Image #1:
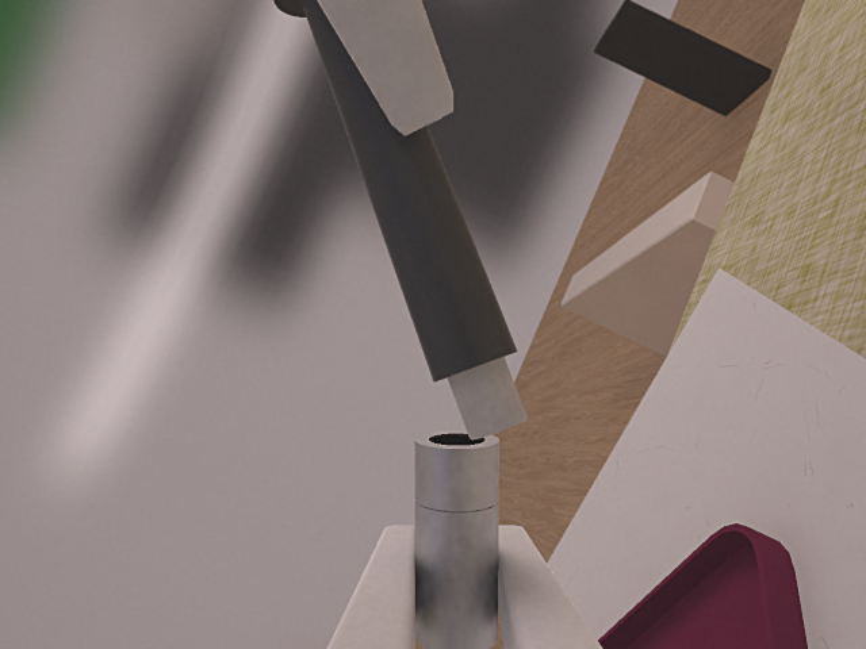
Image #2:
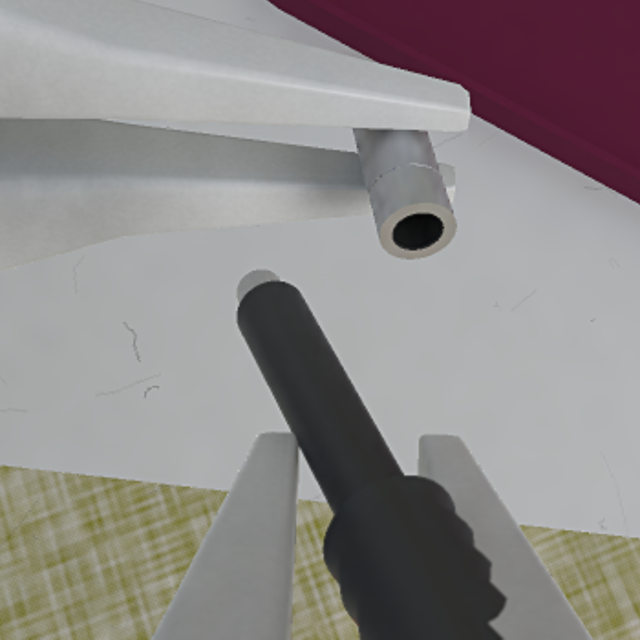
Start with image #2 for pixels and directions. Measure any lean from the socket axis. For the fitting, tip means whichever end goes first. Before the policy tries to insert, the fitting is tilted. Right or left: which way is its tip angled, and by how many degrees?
Left, 12.7 degrees
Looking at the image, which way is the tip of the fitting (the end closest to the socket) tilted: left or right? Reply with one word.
left
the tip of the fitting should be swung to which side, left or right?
right
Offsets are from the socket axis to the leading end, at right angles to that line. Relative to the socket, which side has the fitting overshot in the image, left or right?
Left
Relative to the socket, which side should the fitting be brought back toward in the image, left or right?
Right
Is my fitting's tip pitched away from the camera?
Yes.
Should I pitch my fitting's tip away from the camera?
No.
